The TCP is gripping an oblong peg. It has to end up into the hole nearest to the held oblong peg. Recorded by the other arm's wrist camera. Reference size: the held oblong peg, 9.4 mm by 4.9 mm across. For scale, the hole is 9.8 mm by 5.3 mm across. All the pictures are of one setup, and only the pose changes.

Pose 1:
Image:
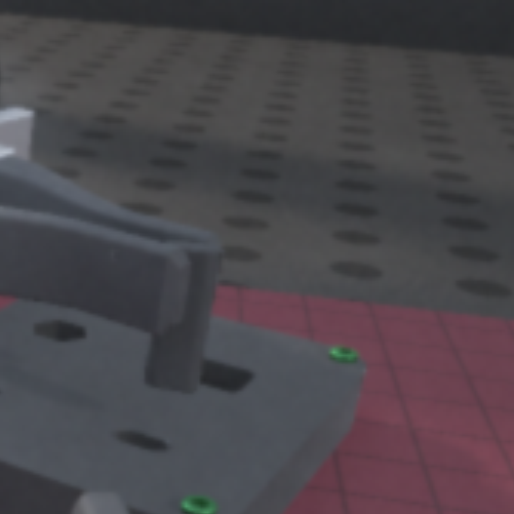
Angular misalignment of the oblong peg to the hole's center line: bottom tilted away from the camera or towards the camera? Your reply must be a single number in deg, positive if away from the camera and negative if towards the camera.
-4
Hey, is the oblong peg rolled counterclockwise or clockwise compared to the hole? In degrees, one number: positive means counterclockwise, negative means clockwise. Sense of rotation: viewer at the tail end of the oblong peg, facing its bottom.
+18
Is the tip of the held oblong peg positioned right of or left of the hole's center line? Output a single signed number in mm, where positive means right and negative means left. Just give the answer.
+3.2
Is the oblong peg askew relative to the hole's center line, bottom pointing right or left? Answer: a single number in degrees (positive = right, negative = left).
+1
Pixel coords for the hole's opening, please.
[142, 439]
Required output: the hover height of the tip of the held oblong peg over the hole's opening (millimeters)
9.5

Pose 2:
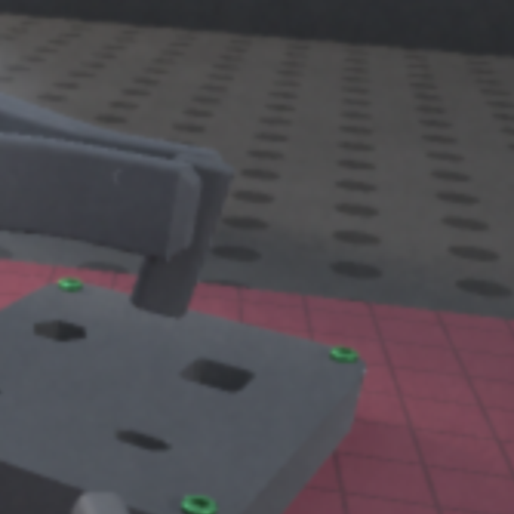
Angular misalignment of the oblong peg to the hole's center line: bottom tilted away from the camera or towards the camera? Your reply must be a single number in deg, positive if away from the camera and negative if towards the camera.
+1
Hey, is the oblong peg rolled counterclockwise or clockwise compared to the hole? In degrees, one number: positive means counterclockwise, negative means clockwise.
+22
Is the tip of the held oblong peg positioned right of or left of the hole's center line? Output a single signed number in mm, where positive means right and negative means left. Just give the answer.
-1.1
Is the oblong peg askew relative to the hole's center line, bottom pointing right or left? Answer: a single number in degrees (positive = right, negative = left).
-8
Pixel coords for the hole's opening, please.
[142, 439]
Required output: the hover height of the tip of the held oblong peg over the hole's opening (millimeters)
25.2

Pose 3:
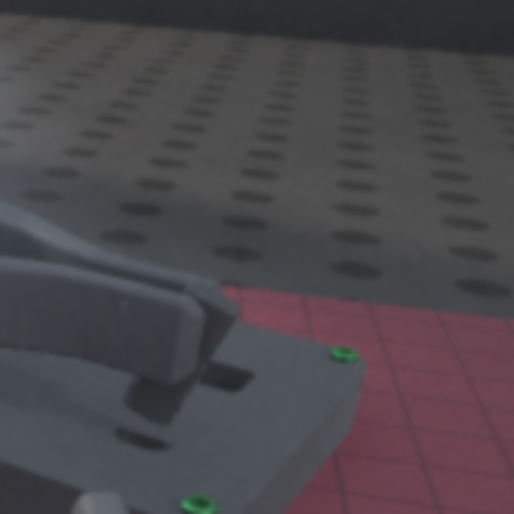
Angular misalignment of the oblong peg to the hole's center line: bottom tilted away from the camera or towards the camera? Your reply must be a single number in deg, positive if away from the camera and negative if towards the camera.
+8
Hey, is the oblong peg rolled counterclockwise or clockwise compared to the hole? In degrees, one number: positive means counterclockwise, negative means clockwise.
+8
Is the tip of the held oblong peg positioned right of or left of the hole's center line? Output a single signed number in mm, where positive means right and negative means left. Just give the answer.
-0.2
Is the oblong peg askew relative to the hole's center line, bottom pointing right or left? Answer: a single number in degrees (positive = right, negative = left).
-18
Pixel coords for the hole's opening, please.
[142, 439]
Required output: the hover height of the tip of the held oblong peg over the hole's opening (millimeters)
5.4

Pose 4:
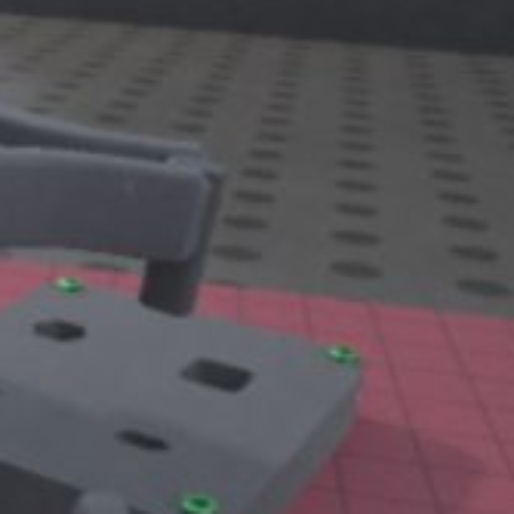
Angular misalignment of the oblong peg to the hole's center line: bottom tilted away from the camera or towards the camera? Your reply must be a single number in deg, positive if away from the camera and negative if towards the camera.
+6
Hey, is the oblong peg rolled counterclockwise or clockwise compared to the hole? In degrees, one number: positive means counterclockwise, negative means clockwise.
0
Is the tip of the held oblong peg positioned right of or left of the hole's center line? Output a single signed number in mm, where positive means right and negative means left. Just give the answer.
+0.2
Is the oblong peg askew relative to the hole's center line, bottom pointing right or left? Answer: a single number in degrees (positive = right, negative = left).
-3
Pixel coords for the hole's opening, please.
[142, 439]
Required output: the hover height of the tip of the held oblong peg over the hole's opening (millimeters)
24.6

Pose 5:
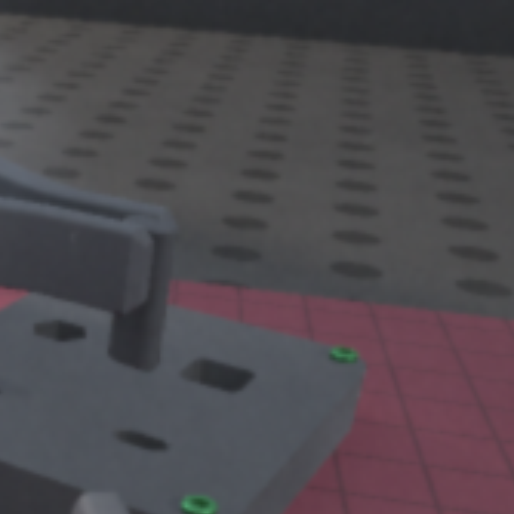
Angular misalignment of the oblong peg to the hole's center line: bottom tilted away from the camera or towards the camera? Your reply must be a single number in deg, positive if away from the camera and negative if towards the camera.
+3
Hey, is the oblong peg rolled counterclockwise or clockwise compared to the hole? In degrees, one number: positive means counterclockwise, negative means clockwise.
-9
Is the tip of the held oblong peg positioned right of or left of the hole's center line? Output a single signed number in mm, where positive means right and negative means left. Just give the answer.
-3.7
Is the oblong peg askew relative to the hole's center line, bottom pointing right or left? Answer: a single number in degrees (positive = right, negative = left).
+1
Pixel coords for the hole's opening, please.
[142, 439]
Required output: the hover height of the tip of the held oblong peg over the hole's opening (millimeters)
13.8
